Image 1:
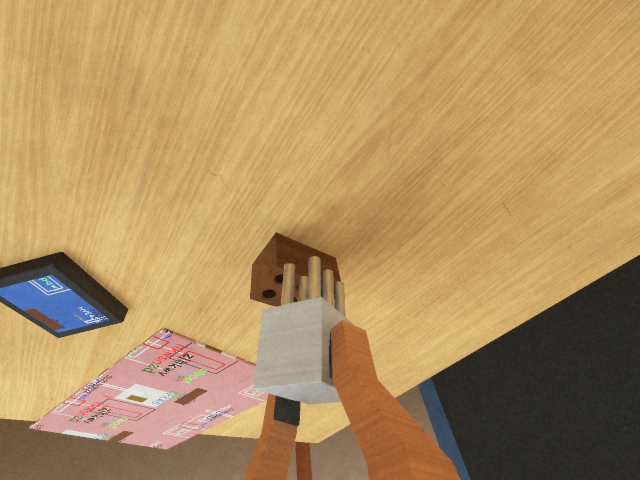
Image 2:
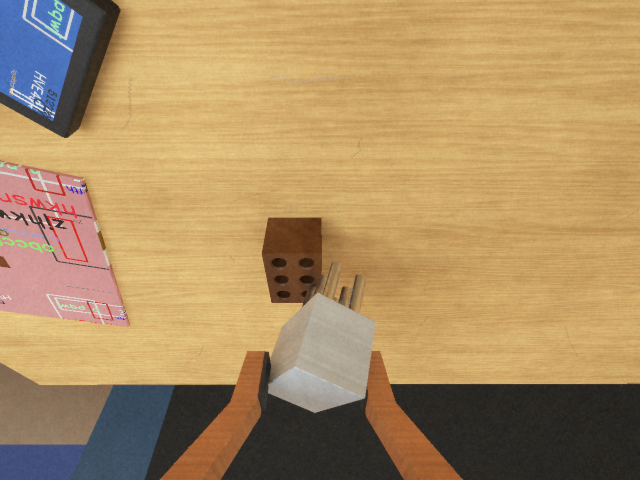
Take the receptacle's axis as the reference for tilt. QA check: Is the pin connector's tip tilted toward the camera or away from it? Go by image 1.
The tip is tilted 12° toward the camera.

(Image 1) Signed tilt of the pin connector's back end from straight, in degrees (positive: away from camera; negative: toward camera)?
+12°

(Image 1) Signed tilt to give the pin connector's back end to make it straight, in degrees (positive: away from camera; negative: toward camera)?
-12°

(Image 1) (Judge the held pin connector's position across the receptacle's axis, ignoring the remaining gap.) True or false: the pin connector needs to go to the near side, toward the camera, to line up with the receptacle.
False

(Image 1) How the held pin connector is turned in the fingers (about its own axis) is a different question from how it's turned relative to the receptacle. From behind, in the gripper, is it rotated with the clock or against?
with

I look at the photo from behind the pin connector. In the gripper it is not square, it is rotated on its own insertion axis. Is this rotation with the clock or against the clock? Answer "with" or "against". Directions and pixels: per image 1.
with

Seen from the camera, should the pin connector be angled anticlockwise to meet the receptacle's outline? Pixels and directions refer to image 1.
Yes

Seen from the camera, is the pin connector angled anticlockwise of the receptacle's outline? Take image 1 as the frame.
No

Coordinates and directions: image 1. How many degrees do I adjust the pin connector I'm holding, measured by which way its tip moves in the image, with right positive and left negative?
-7°

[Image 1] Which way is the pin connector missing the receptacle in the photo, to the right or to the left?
It's missing it to the right.

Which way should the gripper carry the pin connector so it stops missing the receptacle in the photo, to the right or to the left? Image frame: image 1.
It should carry it to the left.
